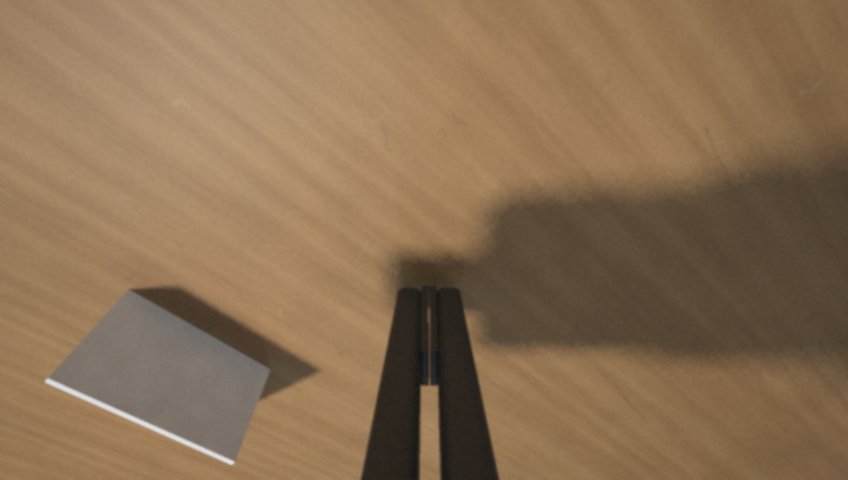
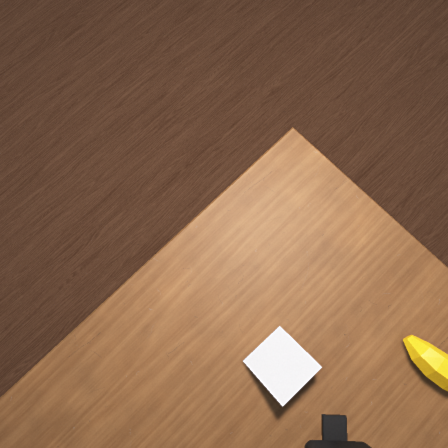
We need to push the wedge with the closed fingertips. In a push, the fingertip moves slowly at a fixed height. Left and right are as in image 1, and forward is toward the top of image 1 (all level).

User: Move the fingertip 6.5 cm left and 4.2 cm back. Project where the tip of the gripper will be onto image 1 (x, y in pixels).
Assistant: (244, 390)

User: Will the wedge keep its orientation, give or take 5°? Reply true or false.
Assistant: false

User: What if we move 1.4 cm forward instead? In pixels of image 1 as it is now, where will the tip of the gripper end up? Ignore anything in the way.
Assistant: (429, 266)
